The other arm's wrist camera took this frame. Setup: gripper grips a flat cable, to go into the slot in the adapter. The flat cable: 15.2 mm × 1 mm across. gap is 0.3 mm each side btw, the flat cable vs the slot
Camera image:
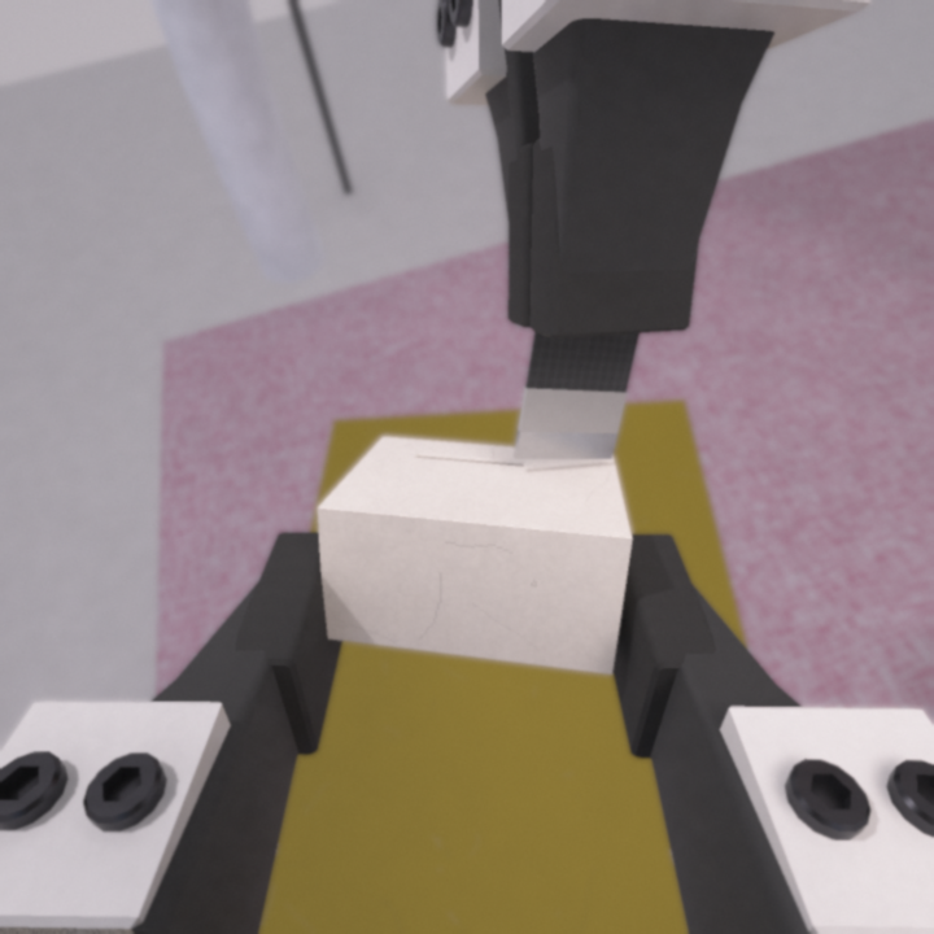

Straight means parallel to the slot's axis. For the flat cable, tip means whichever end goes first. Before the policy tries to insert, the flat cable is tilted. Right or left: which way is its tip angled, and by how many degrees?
Left, 5 degrees
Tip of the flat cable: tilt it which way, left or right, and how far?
5° to the right
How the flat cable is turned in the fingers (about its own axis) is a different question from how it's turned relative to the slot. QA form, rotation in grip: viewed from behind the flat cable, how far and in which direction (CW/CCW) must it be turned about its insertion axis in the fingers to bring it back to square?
3° CW
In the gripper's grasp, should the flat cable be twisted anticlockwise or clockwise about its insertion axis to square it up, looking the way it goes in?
Clockwise
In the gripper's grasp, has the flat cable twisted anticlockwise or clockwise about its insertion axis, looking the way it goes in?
Anticlockwise
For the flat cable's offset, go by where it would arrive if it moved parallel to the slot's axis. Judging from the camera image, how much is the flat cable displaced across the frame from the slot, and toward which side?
13 mm toward the right
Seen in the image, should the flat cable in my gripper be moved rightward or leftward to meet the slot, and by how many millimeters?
Leftward, 13 mm
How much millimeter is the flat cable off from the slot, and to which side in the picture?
13 mm to the right
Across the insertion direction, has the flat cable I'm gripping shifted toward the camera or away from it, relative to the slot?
It has shifted toward the camera.
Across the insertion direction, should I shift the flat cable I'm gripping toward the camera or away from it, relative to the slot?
I should shift it away from the camera.
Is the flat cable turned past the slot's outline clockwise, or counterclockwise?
counterclockwise
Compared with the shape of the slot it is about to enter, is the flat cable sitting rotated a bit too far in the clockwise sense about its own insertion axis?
No
